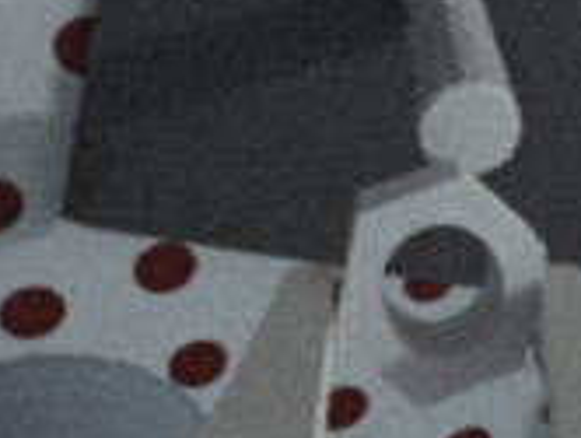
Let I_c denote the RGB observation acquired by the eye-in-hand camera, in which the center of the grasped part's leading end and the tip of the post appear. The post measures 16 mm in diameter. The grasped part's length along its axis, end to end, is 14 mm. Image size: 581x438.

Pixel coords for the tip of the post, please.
(469,130)
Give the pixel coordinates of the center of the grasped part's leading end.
(432,260)
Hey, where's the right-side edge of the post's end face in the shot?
(516,122)
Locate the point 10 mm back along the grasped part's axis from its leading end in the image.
(439,281)
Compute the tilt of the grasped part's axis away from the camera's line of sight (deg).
16.3 degrees
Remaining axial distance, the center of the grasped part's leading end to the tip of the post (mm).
6 mm
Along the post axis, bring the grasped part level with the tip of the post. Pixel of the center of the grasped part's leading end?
(429,232)
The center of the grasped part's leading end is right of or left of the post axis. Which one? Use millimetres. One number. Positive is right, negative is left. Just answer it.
-8
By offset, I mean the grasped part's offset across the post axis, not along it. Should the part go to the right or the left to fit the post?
It should go to the right.
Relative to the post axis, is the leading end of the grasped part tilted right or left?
Left
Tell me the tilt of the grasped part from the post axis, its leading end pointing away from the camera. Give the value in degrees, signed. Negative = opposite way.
21.2
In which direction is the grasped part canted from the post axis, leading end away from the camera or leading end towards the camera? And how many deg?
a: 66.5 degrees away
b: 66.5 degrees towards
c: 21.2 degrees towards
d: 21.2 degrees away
d
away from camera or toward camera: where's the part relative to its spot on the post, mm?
away from camera, 16 mm
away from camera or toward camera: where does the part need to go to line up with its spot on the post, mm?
toward camera, 16 mm
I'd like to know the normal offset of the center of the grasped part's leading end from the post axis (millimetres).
18 mm
